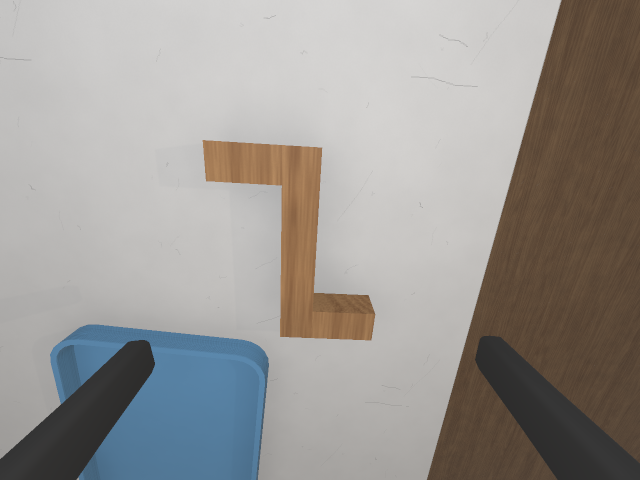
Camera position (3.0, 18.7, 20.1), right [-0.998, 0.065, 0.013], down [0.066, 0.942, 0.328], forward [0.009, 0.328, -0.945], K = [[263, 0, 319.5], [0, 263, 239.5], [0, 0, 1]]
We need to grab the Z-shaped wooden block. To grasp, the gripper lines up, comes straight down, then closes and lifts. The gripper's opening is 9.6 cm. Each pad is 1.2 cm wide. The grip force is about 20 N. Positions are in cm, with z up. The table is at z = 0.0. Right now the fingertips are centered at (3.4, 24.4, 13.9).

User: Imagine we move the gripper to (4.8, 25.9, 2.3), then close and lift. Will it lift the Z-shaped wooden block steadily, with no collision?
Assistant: Yes.
